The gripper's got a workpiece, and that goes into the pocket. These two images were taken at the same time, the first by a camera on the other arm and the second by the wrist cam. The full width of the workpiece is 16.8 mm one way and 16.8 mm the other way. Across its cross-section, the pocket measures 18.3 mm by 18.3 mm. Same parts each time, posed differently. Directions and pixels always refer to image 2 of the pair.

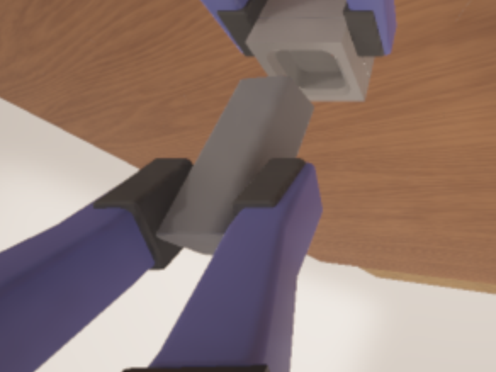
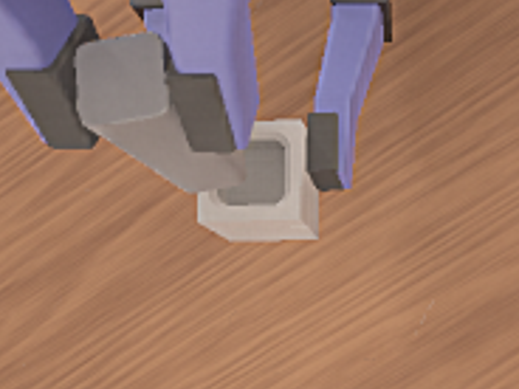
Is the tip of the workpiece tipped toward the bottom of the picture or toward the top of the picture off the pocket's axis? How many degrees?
Down, 1°

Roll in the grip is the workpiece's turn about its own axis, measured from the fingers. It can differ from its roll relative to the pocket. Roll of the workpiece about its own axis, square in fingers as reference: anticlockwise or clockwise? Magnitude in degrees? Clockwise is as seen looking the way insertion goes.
Anticlockwise, 11°

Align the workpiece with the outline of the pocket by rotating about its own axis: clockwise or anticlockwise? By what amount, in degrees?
Clockwise, 8°

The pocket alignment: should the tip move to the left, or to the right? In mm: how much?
Right, 7.2 mm

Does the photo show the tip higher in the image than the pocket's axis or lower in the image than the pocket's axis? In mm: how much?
Higher, 0.4 mm
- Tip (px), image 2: (212, 158)
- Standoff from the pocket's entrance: 8.8 mm

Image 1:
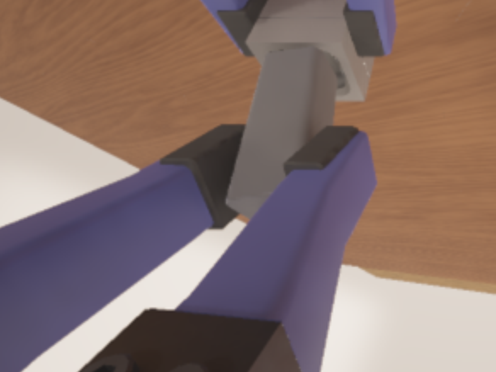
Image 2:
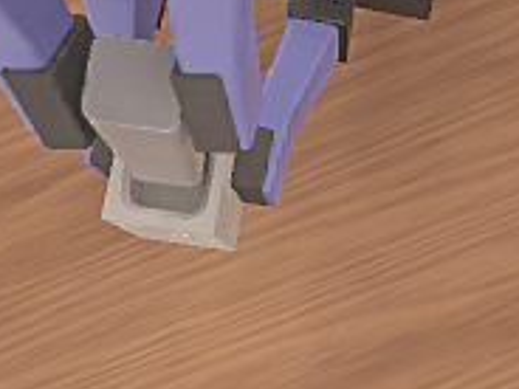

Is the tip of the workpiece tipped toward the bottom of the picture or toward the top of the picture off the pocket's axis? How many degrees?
Up, 1°

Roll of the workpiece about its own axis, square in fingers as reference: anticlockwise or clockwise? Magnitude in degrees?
Clockwise, 4°

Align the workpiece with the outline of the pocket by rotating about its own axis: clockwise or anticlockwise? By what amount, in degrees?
Clockwise, 3°

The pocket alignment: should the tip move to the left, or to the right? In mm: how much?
Left, 0.8 mm

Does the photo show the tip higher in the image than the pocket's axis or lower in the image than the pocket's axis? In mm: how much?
Higher, 5.2 mm
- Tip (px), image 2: (169, 152)
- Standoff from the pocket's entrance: 2.3 mm

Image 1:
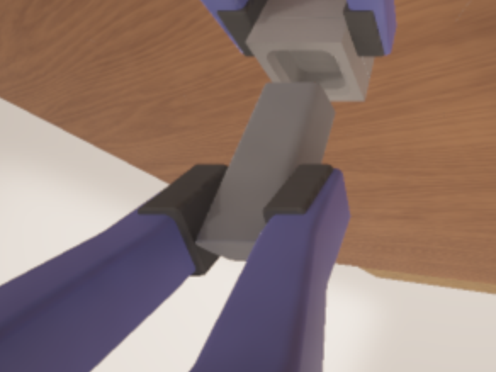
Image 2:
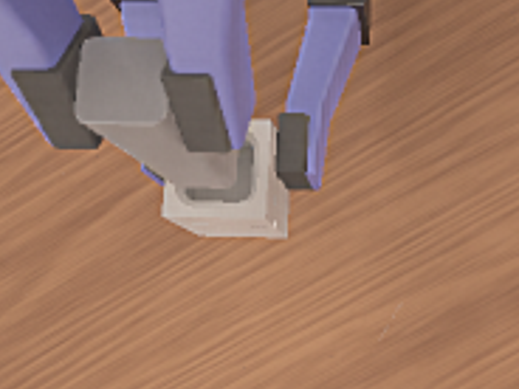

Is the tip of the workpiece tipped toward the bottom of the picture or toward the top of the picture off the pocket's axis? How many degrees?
0°

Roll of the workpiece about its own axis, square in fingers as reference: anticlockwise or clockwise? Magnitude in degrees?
0°

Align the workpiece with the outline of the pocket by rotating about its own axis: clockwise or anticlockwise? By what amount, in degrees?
0°

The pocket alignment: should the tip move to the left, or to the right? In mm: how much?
0.0 mm

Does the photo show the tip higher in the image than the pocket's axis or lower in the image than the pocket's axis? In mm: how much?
0.0 mm
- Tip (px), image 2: (205, 156)
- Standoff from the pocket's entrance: 10.0 mm
